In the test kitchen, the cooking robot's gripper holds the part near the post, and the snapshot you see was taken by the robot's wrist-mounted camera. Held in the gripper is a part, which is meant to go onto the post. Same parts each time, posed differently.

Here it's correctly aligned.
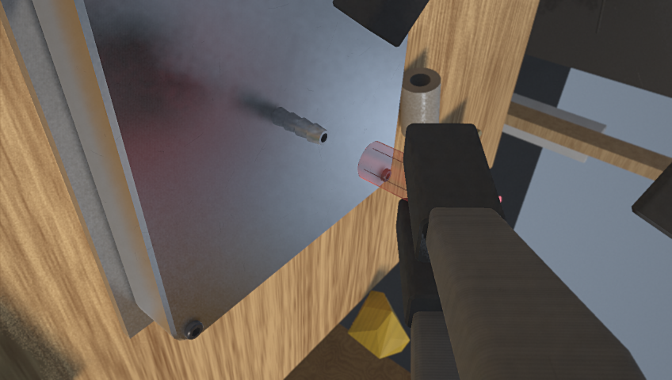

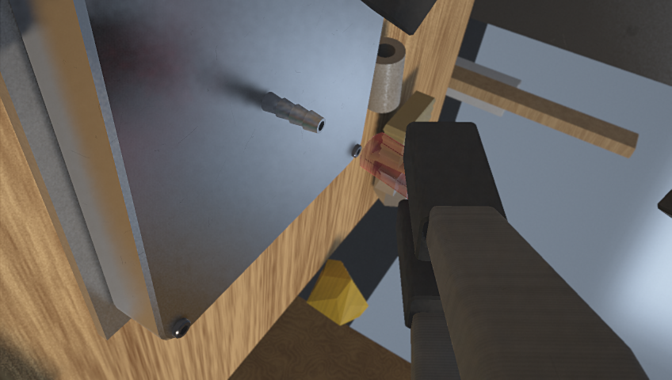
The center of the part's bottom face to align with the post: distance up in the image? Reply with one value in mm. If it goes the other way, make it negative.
0
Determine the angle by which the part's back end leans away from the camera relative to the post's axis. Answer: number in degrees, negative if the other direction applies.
-8.9

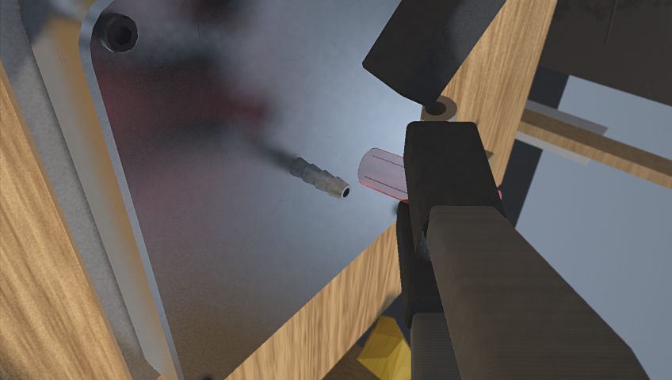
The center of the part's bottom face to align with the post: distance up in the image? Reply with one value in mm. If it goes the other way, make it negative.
-8
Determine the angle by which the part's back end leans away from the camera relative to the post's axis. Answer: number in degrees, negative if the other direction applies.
-5.3

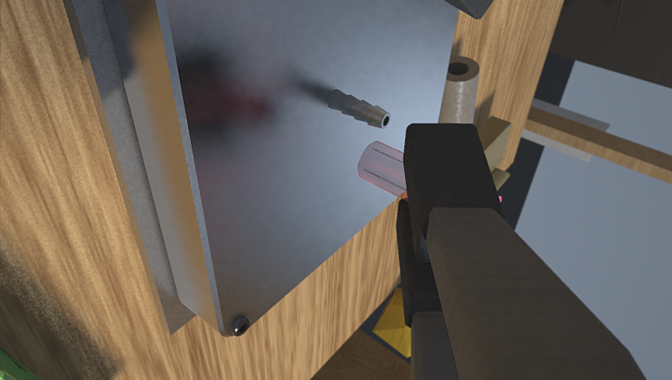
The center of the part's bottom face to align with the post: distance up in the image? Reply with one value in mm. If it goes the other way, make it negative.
+9
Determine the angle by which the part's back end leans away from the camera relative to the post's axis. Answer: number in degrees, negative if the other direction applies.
0.0

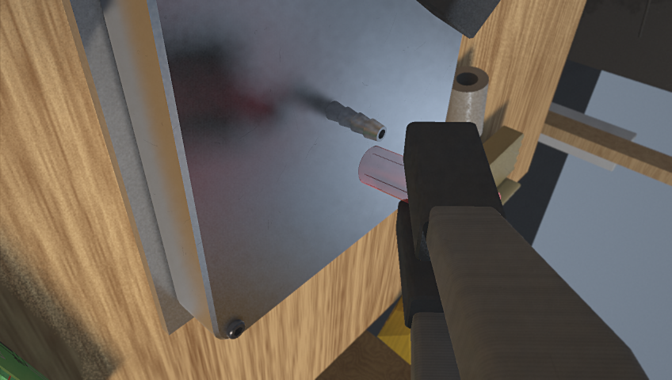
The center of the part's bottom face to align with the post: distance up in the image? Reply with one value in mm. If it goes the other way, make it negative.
+7
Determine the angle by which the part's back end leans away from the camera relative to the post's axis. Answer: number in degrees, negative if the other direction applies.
-2.8

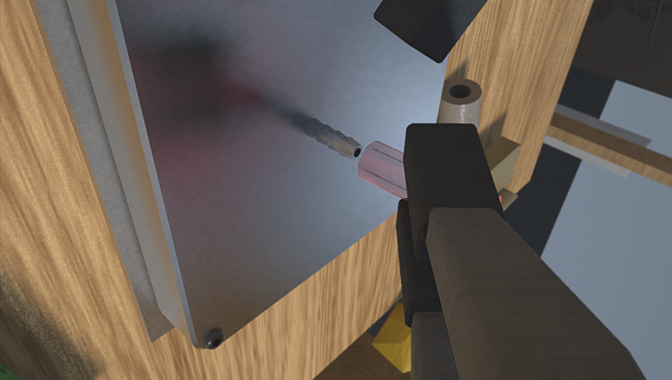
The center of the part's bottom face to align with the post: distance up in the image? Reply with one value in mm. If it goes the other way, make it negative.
0
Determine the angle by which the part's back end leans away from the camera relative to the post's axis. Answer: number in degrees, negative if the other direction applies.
+3.4

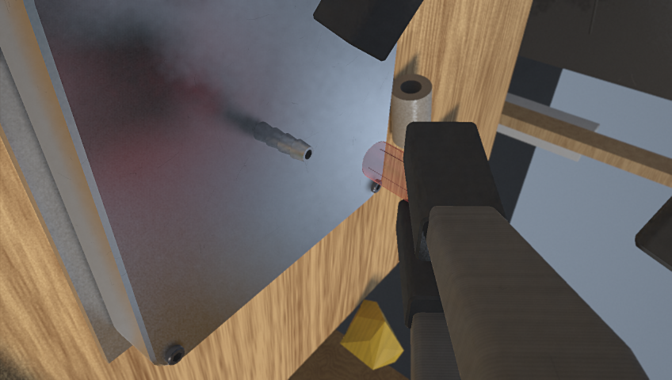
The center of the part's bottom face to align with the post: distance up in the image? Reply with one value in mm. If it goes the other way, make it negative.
-6
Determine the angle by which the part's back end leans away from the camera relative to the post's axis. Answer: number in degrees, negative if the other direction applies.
-12.1

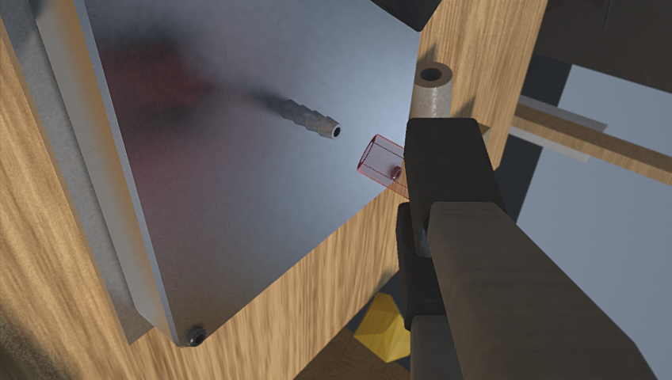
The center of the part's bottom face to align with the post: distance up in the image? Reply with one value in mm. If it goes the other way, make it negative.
+1
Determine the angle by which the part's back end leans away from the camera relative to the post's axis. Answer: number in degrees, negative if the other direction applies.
+20.2
